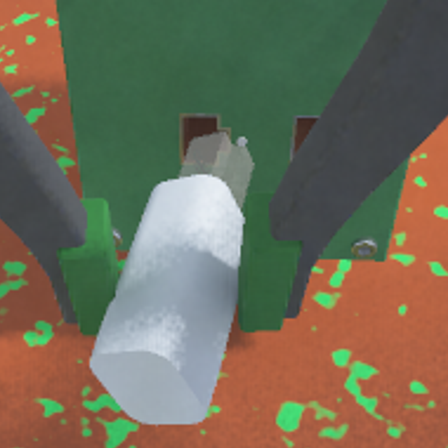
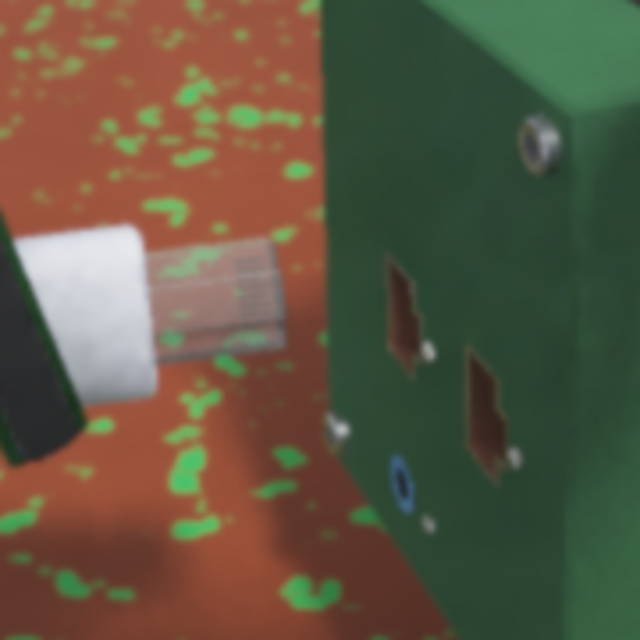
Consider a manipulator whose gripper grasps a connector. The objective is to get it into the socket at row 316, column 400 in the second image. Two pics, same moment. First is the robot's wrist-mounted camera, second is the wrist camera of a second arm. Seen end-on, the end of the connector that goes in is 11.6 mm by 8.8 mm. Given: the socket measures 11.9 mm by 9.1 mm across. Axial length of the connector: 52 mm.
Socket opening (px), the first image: (199,140)
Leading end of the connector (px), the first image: (221,158)
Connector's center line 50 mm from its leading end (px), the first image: (150,380)
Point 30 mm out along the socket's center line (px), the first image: (188,244)
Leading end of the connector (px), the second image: (277,291)
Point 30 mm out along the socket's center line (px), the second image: (159,366)
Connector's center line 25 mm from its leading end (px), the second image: (55,321)
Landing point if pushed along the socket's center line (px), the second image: (417,263)
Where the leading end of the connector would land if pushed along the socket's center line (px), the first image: (225,101)
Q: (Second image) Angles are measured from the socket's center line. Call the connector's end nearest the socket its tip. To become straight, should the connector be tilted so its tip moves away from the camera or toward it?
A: It should be tilted so its tip moves away from the camera.
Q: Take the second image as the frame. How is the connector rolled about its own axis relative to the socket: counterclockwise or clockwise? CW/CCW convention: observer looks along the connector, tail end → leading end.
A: Counterclockwise
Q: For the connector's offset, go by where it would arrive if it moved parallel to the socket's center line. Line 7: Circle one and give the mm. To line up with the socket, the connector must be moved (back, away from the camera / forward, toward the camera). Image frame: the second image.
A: Back, away from the camera, 9 mm
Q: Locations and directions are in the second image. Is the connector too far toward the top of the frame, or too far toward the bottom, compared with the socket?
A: Too far toward the top
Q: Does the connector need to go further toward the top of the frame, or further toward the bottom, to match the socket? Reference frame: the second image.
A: Further toward the bottom
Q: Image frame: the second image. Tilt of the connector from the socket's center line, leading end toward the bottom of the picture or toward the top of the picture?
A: Down
